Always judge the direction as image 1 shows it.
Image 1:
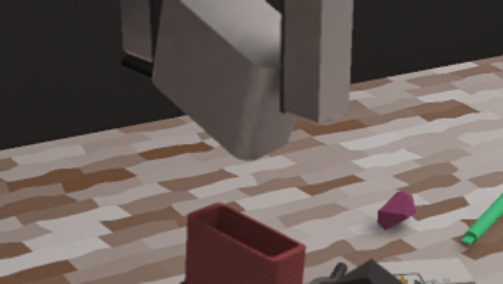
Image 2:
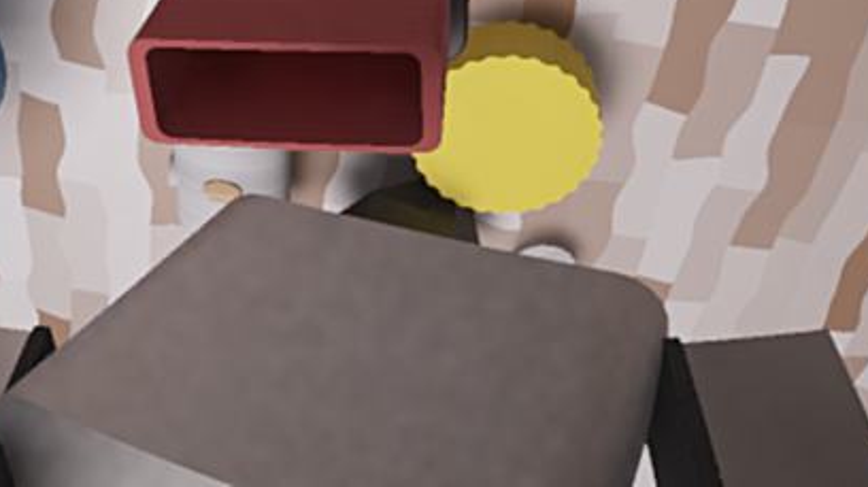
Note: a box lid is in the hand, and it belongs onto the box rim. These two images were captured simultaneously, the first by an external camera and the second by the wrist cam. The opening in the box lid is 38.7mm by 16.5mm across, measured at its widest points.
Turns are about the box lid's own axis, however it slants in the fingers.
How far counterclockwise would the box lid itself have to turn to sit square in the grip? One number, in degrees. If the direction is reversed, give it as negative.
2
